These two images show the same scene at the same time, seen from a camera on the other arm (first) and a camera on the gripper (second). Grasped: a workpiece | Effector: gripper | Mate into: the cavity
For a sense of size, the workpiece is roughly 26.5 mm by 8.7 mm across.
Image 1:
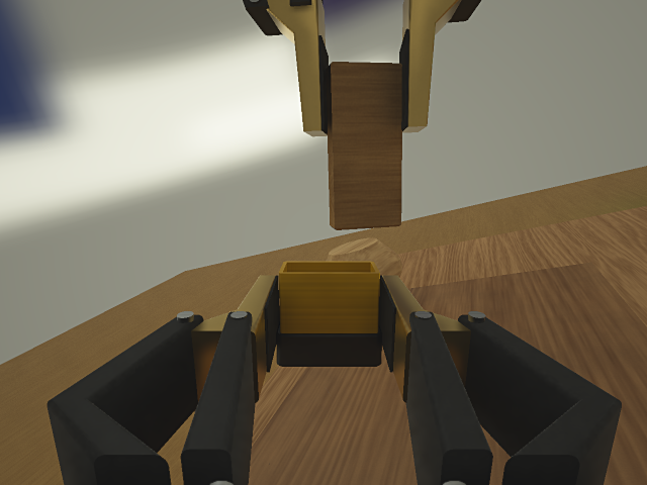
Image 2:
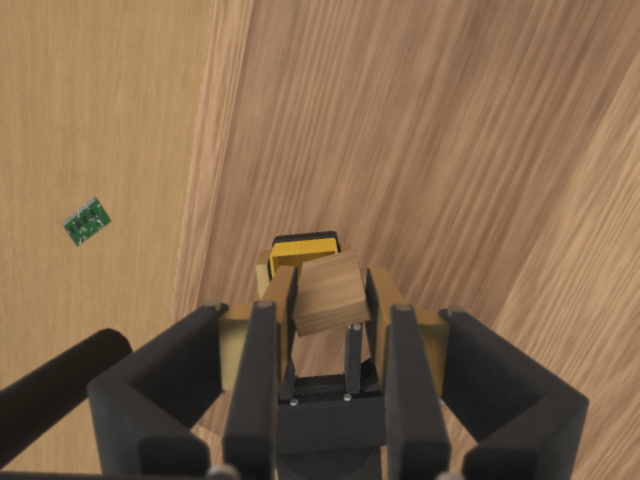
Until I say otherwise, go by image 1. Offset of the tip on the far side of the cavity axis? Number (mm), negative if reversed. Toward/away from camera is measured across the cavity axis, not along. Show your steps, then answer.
Image 1: tip at (365, 227), cavity at (329, 267)
Image 2: tip at (331, 263), cavity at (305, 267)
Let g be the gap along the axis, d the offset away from image 1's camera, and s the offset to the right in image 1
s ≈ 13.8 mm
In image 1 it looks 15.7 mm out along the axis: 0.97 g + 0.24 d - 0.01 s = 15.7
In image 2 it looks -3.7 mm out along the axis: 0.32 g - 0.94 d - 0.13 s = -3.7
Solving: g = 14.6 mm, d = 7.0 mm
Answer: 7.0

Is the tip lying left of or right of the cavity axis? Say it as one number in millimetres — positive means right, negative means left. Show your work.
Tip at (365, 227), cavity at (329, 267)
Gap along the axis ≈ 14.6 mm
Pushed straight in, it lands at (364, 263)
Its miss has a component of 35.4 px right
Scale that way ≈ 2.57 px/mm
Offset = 35.4 / 2.57 = 13.8 mm
Answer: 13.8

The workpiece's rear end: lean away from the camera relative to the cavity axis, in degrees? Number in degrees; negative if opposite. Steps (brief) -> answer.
Tip at (365, 227)
50 mm back along its center line: (363, 92)
If it were straight, that would be at (367, 92)
The difference has a component of 0.5 px towards the camera
At about 0.6 px/mm, that's 0.5 / 0.6 = 0.8 mm
Its rear end leans asin(0.8 / 50) = 1° that way, so its tip points away from the camera
Answer: -1

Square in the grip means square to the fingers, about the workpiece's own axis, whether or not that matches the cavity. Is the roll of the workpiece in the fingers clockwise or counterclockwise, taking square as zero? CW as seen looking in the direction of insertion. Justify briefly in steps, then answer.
Across its tip, its midline runs from (334, 229) to (395, 225)
Square in the fingers, that would run from (333, 227) to (397, 226)
So it's rolled about 18° counterclockwise
Answer: counterclockwise

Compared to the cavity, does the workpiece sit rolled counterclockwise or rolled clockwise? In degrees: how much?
counterclockwise, 11°

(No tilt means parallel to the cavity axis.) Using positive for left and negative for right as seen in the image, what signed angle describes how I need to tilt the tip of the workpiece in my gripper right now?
2°
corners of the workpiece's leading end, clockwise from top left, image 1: (332, 227), (391, 223), (398, 226), (336, 230)
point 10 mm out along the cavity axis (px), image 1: (329, 241)
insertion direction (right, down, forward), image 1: [0.00, 0.98, 0.18]
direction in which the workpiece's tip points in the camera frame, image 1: [0.03, 0.98, 0.19]
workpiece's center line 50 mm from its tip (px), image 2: (331, 307)
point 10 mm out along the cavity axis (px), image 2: (304, 274)
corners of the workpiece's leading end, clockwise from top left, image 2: (305, 263), (353, 249), (357, 262), (309, 276)
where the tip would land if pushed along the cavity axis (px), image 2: (330, 254)

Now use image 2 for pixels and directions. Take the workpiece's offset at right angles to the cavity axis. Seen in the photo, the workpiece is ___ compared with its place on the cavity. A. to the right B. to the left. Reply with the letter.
A

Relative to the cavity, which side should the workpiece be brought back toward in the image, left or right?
Left
